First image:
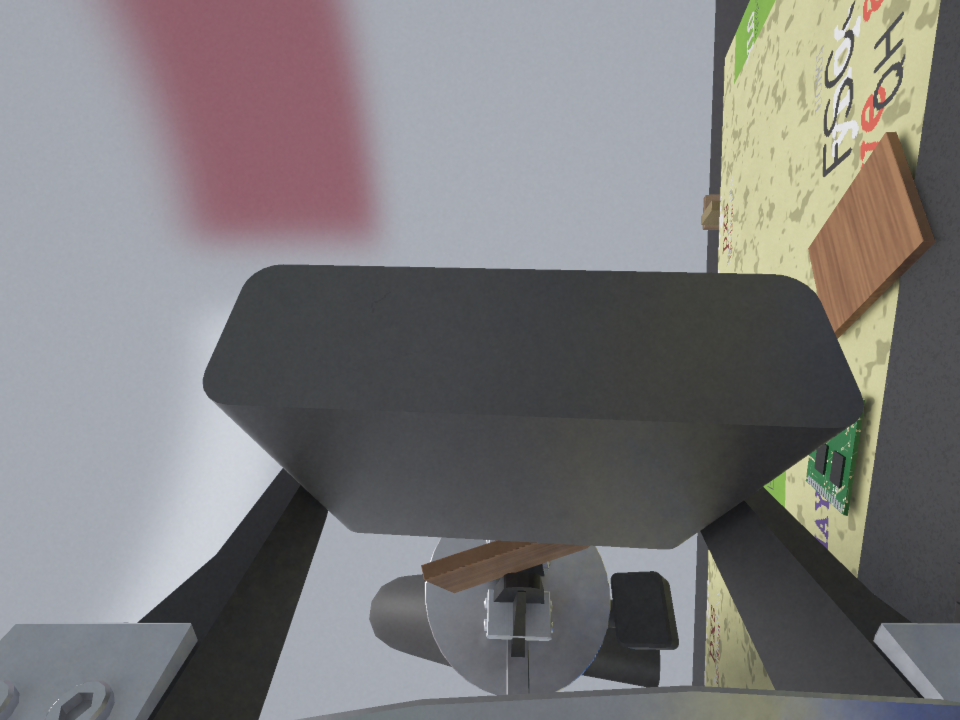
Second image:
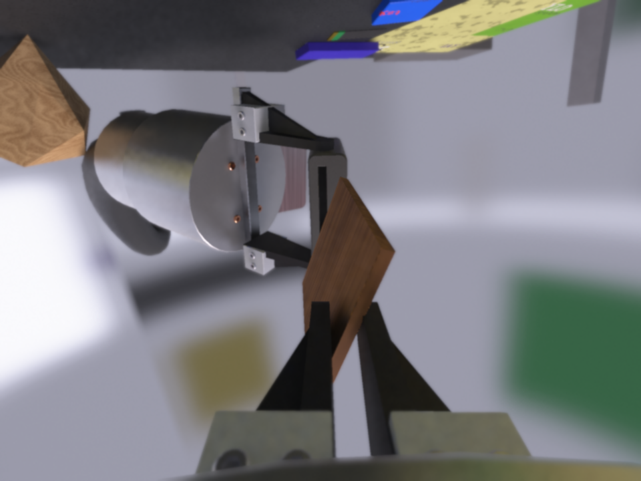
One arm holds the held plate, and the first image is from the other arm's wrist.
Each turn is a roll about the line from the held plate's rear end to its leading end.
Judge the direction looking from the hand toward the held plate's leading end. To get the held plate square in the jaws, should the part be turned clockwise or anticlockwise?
Anticlockwise
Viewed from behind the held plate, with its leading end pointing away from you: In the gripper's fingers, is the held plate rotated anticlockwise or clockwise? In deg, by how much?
Clockwise, 19°
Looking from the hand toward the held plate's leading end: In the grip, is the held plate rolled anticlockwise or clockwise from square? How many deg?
Clockwise, 19°
